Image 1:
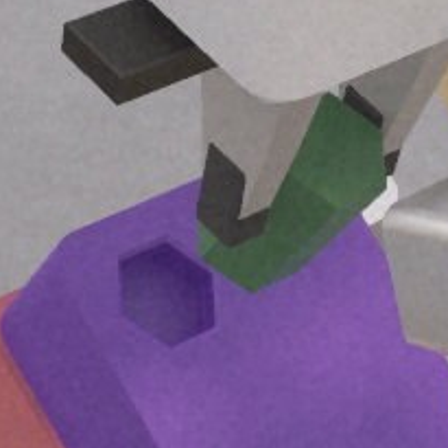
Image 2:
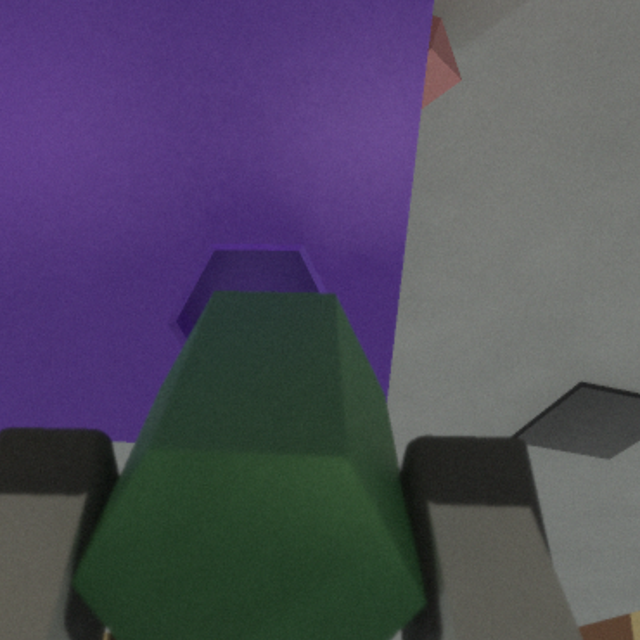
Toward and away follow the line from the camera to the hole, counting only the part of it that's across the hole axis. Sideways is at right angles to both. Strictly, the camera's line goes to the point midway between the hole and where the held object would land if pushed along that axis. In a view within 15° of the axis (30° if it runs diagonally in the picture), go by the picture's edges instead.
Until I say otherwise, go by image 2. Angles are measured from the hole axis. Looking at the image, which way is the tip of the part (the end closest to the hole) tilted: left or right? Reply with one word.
right
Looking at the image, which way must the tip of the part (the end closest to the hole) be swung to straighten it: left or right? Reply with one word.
left
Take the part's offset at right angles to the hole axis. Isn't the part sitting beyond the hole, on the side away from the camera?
No
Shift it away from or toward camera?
Away
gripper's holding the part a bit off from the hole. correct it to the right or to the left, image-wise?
to the left
